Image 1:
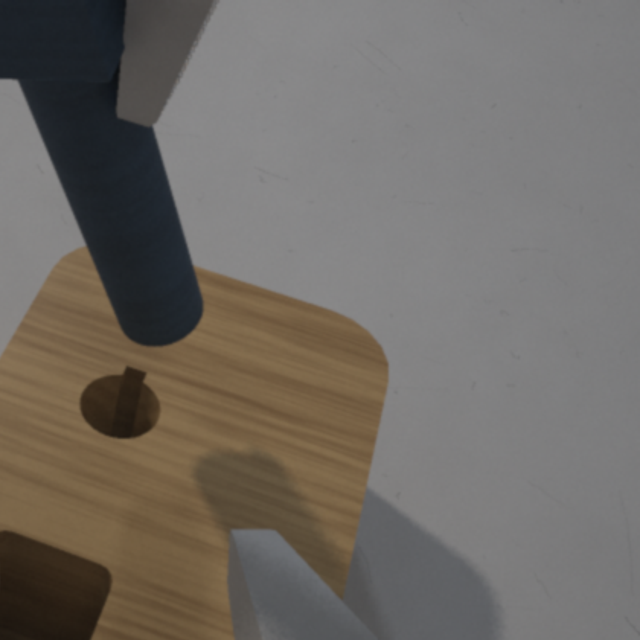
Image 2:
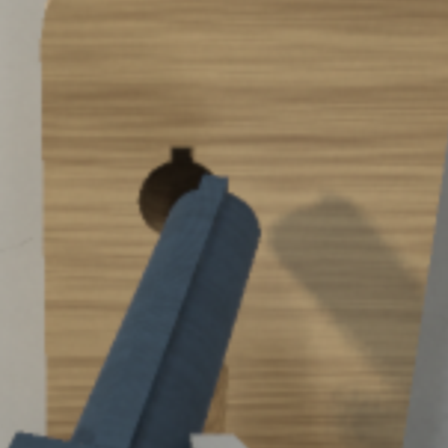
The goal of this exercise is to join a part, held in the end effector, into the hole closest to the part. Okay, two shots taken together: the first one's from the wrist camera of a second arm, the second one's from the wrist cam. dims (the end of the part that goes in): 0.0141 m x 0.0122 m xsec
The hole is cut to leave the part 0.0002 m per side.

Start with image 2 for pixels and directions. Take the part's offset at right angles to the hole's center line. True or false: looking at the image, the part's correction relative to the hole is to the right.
False
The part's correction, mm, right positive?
-3.3 mm
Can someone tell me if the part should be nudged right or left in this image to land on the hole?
It should be nudged left.
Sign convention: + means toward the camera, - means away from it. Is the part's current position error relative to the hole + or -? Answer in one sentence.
The error is +.
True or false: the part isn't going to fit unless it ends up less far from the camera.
False
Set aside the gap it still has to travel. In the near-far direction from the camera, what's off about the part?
It's too near the camera.
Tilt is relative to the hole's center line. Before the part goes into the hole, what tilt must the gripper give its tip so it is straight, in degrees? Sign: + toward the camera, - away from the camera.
-7°
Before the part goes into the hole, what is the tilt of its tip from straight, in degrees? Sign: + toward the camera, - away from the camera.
+7°
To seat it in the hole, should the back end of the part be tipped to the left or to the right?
right
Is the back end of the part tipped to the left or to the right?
left
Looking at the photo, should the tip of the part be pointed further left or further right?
It should be pointed further left.
